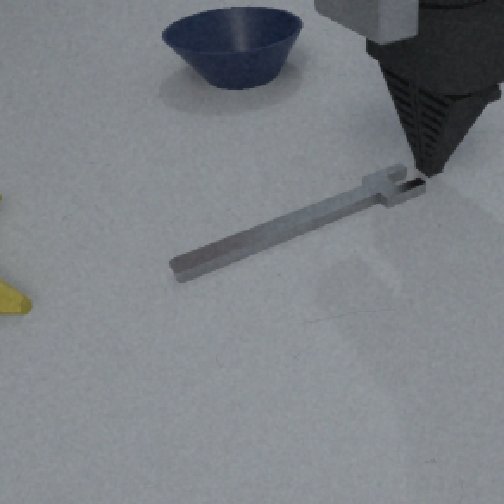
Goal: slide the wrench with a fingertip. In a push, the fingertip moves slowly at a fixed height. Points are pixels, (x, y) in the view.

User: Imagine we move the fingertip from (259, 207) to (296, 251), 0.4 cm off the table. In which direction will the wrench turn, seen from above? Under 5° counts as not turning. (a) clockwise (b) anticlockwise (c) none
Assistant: b
